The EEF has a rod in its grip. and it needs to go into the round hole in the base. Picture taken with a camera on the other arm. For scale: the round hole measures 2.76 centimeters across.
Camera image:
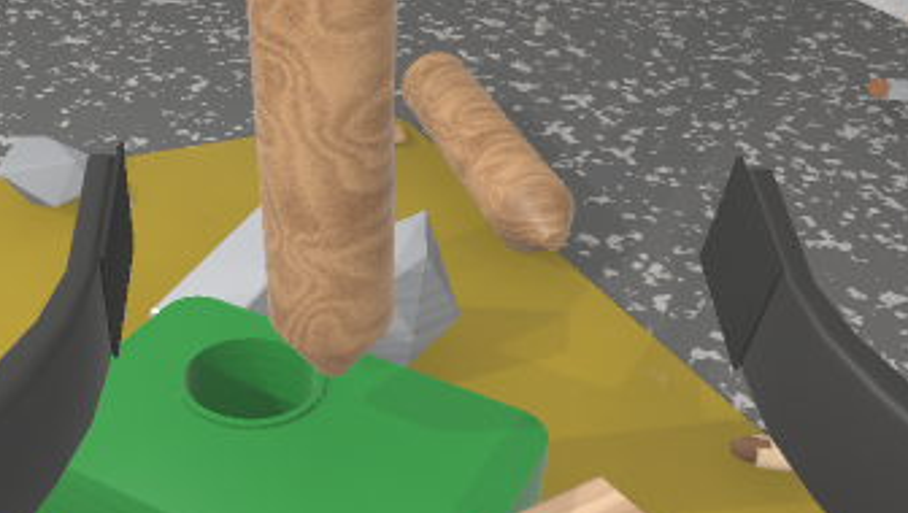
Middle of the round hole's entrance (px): (250, 376)
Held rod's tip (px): (333, 366)
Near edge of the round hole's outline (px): (247, 419)
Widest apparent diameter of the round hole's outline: 132 px
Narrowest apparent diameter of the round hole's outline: 81 px
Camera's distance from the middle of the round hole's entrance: 25.9 cm
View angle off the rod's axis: 48°
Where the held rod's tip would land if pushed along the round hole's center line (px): (331, 399)
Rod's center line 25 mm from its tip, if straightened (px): (338, 261)
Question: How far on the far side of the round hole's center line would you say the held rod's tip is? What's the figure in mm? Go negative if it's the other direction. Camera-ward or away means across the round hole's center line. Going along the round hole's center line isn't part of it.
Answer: -7
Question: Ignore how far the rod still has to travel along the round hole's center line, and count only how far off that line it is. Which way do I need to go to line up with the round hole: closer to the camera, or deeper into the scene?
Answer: Deeper into the scene.
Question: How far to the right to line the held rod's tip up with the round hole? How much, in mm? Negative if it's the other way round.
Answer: -17
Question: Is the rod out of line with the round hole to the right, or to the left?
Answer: right
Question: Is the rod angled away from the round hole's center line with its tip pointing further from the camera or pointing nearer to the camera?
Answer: Further
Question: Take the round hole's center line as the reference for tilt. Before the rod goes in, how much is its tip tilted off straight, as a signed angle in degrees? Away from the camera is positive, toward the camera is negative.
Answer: +5°
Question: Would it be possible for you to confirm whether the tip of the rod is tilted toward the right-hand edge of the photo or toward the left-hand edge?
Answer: It is tilted toward the right-hand edge.
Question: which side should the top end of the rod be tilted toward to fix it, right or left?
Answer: right
